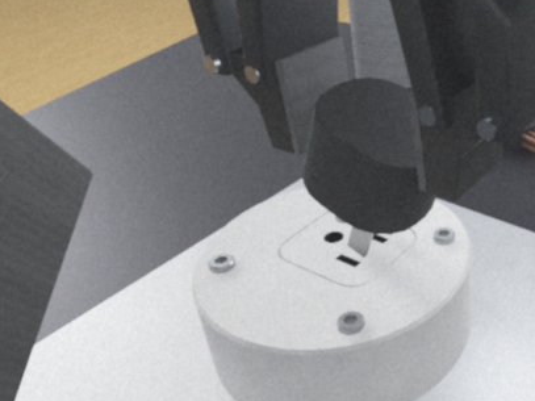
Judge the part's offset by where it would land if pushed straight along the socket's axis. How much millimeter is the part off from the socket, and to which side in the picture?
3.0 mm to the right
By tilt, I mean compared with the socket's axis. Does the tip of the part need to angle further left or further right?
Further right
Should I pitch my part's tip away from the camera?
No.
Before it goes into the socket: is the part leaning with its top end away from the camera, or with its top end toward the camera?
toward
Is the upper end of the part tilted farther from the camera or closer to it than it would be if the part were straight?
closer
